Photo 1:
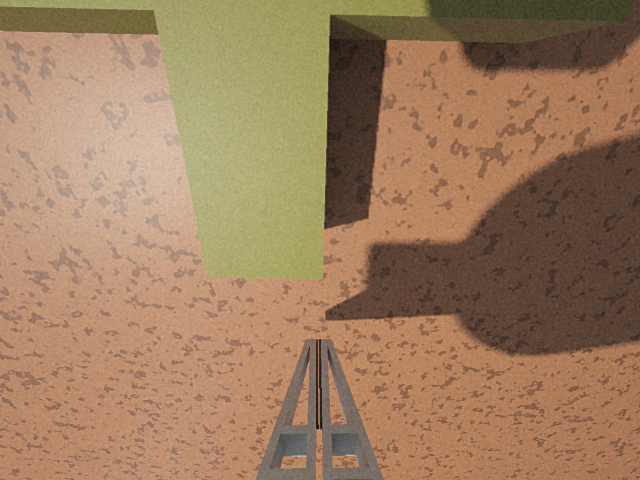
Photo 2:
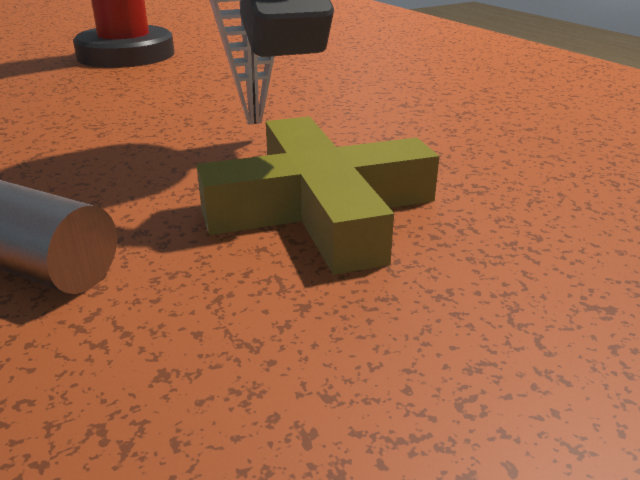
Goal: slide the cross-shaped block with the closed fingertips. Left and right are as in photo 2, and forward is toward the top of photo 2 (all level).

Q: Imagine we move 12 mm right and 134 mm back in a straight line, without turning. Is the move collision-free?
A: No.
